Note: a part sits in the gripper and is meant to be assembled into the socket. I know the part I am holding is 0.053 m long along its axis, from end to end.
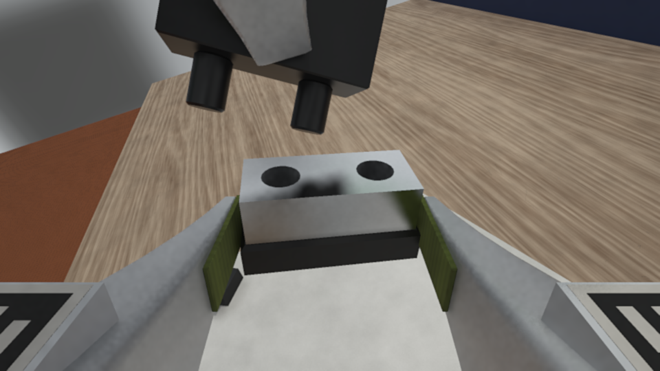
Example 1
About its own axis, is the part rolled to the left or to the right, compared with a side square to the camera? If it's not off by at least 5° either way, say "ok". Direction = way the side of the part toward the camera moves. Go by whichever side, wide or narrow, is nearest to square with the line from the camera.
ok

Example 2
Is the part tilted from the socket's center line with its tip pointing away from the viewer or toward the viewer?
toward

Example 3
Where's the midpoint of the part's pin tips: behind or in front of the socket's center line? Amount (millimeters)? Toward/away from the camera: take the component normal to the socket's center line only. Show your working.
Tip at x=257, y=120, socket at x=328, y=173
Gap along the axis ≈ 13.0 mm
Pushed straight in, it lands at x=262, y=166
Its miss has a component of 9.8 px away from the viewer
Scale that way ≈ 2.04 px/mm
Offset = 9.8 / 2.04 = 4.8 mm
=> behind, 4.8 mm

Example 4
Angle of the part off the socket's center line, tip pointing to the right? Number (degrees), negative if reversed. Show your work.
Tip at x=257, y=120
10 mm back along its center line: x=265, y=79
If it were straight, that would be at x=253, y=80
The difference has a component of 10.3 px to the right
At about 4.32 px/mm, that's 10.3 / 4.32 = 2.4 mm
Its back end leans asin(2.4 / 10) = 14° that way, so its tip points to the left
=> -14

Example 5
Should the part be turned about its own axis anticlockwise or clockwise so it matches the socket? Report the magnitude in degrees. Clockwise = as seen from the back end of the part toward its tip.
clockwise, 3°
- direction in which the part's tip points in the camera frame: [-0.20, 0.98, 0.07]
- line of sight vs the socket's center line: 57°
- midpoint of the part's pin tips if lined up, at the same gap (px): x=329, y=127
